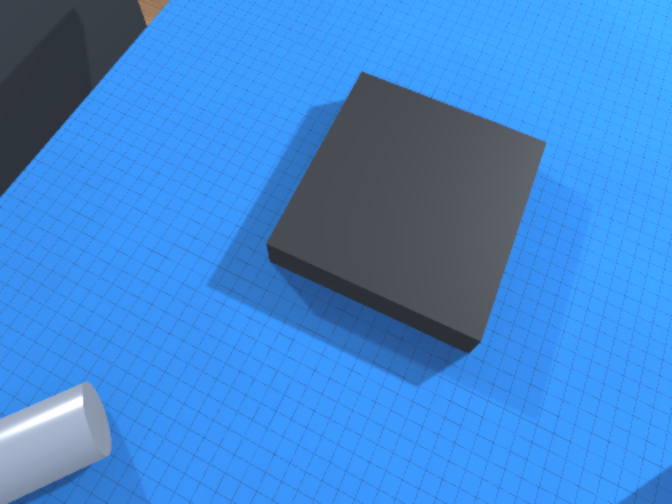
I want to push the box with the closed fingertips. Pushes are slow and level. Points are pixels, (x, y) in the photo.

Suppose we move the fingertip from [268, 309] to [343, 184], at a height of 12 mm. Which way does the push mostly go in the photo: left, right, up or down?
up

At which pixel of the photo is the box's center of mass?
[410, 200]

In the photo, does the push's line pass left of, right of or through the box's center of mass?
Left of it

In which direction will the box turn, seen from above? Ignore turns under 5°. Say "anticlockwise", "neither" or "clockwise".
clockwise
